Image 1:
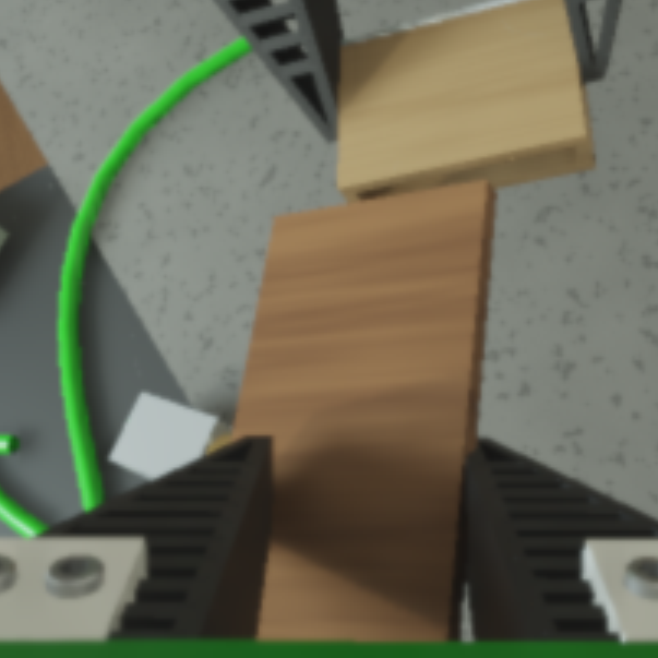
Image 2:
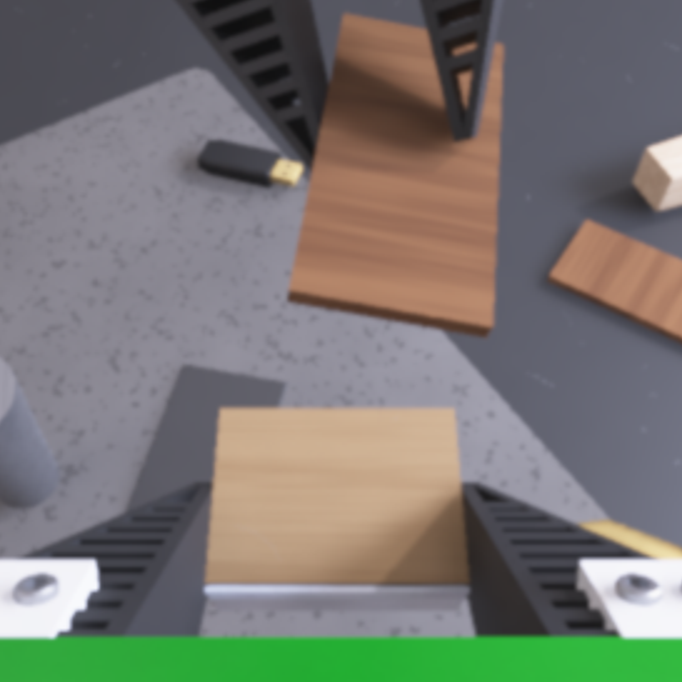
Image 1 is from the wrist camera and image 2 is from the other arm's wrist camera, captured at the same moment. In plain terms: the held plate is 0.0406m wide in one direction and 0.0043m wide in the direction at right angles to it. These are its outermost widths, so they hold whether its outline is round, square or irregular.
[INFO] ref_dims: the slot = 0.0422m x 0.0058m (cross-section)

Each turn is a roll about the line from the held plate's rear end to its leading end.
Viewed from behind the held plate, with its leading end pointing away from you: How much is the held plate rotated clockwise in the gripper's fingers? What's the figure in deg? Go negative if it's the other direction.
-29

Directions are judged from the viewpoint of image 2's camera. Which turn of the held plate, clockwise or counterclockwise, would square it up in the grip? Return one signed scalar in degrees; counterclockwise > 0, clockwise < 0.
29

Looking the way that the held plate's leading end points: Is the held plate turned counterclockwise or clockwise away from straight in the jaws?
counterclockwise
